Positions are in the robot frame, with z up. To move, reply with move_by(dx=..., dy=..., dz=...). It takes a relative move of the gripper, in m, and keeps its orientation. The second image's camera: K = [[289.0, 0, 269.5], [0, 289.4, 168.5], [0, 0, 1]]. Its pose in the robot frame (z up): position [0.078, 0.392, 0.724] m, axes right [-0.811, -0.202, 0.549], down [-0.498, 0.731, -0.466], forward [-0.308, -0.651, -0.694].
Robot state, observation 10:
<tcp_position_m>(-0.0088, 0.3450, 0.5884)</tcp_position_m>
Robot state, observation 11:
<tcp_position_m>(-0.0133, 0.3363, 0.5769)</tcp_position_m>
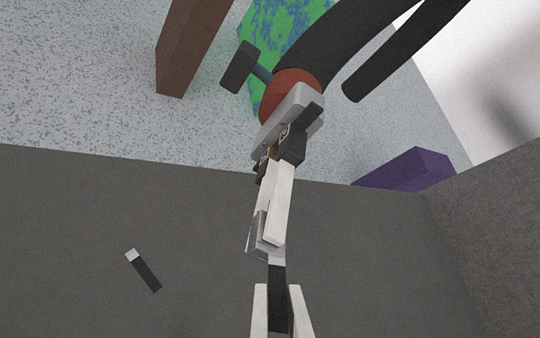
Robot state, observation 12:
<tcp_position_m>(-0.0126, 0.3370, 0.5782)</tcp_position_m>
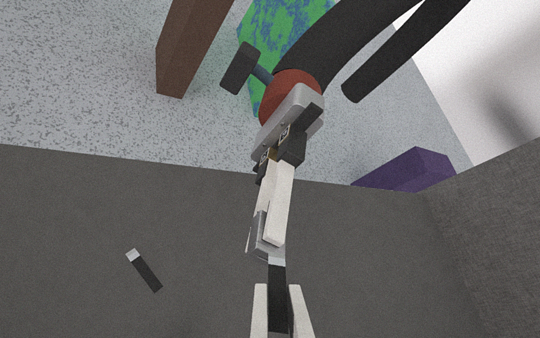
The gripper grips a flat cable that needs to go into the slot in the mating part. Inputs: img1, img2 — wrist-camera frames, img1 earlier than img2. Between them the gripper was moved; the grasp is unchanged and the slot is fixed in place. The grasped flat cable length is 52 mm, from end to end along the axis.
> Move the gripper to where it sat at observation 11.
move_by(dx=-0.0007, dy=-0.0007, dz=-0.0013)
